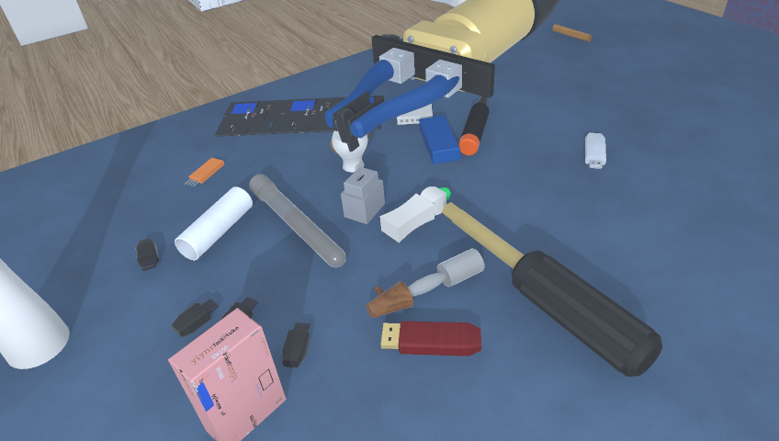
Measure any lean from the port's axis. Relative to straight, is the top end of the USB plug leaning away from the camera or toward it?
It leans 5 degrees away from the camera.
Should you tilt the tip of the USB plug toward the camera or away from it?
away
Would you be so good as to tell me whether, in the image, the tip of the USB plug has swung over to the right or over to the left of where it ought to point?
It has swung 9° over to the right.
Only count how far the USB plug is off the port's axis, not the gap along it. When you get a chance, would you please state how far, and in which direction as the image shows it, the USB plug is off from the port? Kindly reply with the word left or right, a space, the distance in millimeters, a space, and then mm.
left 1 mm
